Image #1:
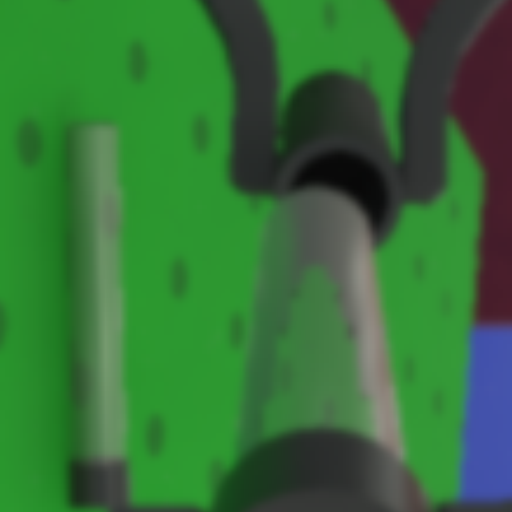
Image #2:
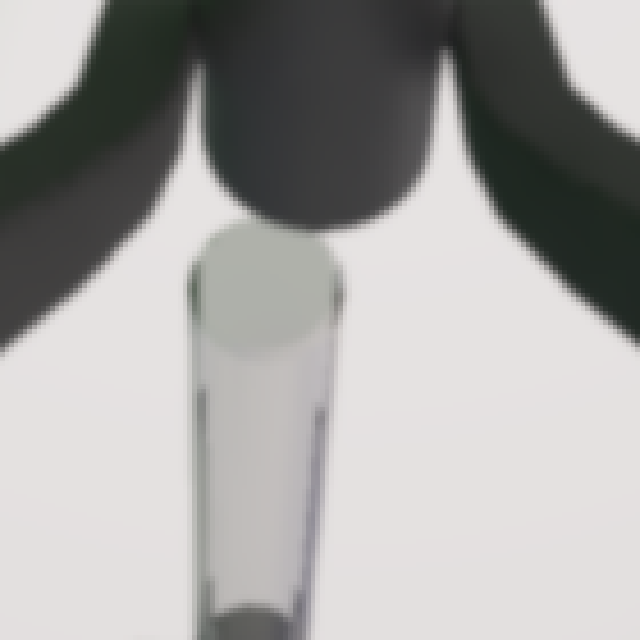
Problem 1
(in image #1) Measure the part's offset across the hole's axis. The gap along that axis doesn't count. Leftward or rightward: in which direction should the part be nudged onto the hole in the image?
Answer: Rightward
